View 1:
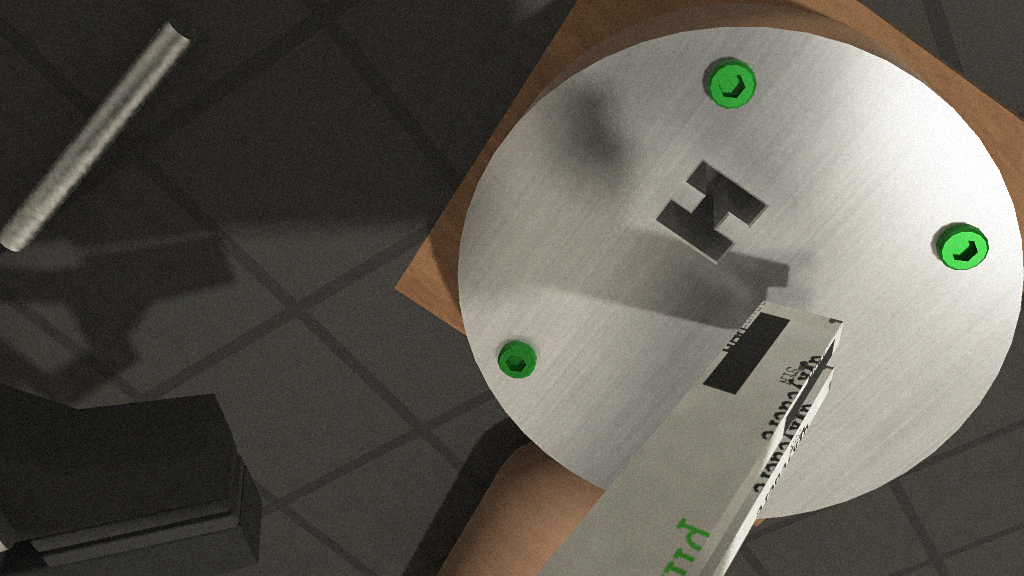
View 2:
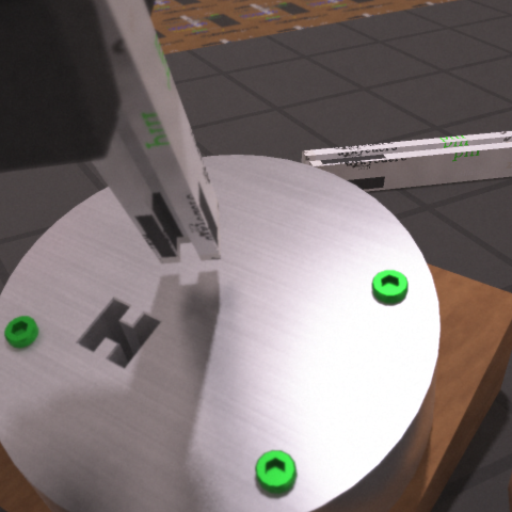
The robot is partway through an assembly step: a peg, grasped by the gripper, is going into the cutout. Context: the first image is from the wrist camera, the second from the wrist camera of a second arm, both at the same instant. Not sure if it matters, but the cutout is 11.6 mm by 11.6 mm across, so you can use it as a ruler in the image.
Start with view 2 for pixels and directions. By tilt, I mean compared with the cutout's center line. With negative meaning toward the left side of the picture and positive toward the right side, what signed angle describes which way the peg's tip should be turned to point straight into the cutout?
-6°
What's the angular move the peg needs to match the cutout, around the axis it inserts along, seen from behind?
32 degrees clockwise
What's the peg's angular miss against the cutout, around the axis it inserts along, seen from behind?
32 degrees counterclockwise
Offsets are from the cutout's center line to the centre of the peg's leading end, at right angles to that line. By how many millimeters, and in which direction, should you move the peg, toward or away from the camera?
7.9 mm toward the camera
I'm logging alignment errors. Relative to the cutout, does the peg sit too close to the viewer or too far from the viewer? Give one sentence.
It sits too far from the viewer.
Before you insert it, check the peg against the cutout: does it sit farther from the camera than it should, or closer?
Farther
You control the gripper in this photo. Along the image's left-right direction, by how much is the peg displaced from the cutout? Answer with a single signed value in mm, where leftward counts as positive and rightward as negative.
-19.0 mm
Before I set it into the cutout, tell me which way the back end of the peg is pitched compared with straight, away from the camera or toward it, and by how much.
Toward the camera by 21°
